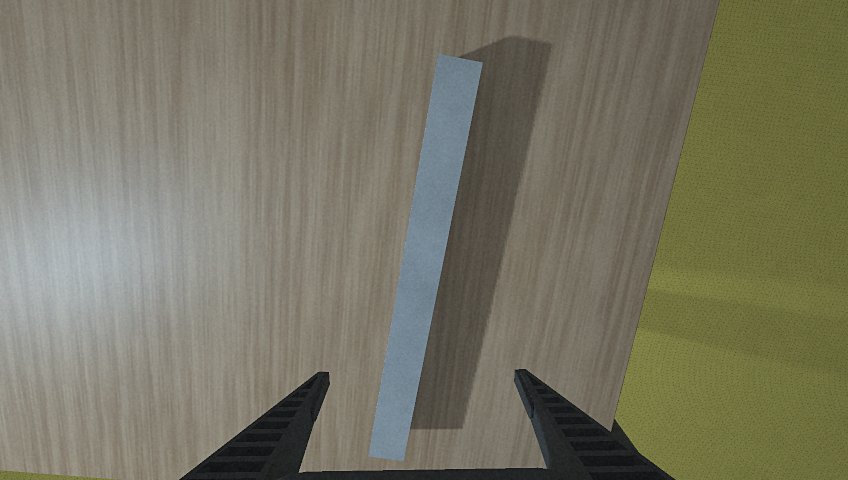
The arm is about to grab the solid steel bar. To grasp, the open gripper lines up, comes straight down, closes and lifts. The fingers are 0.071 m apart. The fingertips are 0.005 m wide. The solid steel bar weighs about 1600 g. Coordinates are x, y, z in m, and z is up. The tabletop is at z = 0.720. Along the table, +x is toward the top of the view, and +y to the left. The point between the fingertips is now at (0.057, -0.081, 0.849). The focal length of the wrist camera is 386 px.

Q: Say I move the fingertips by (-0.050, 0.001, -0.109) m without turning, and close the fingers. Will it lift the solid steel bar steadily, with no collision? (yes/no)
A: no
